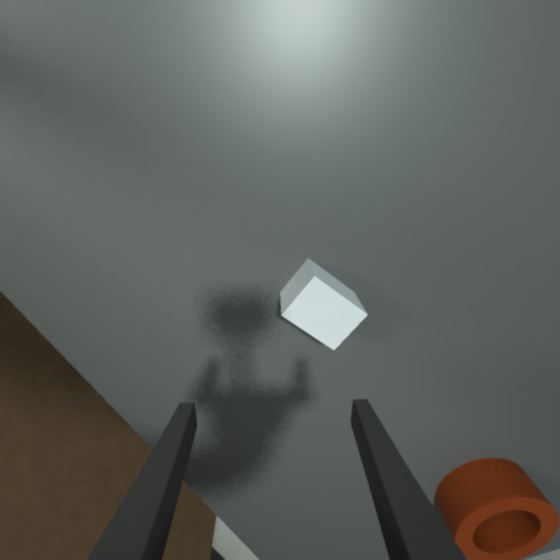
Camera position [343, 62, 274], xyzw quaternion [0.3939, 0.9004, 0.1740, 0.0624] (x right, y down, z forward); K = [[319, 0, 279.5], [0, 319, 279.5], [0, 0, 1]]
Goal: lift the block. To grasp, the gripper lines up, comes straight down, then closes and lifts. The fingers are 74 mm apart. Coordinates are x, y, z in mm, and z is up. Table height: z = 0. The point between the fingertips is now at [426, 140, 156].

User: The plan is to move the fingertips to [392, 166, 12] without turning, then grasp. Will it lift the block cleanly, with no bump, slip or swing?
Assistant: No
